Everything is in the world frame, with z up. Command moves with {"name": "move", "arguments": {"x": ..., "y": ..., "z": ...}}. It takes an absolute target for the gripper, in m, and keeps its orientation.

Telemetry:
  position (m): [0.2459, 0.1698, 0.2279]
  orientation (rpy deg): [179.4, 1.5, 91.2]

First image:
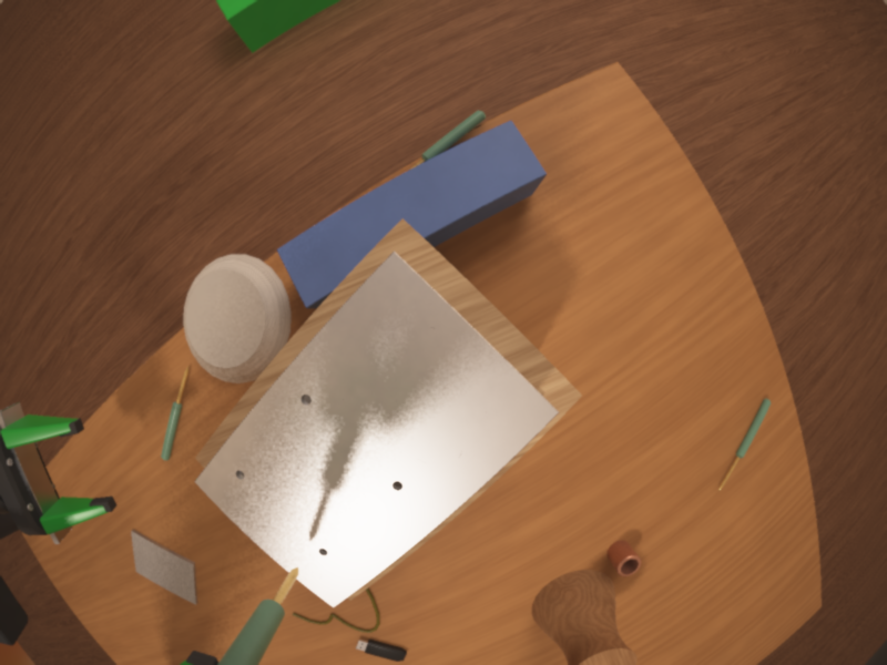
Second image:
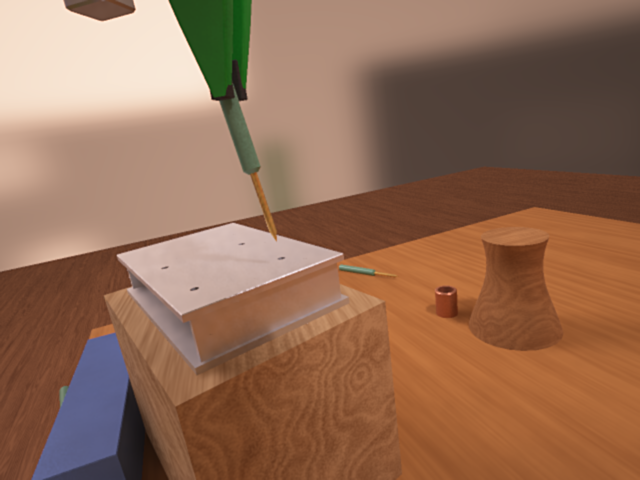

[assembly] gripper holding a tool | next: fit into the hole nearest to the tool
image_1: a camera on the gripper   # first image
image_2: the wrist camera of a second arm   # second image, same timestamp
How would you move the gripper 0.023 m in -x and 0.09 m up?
{"name": "move", "arguments": {"x": 0.2229, "y": 0.1698, "z": 0.3179}}

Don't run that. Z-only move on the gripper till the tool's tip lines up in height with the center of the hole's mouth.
{"name": "move", "arguments": {"x": 0.2459, "y": 0.1698, "z": 0.2159}}

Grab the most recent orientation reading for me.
[179.4, 1.5, 91.2]
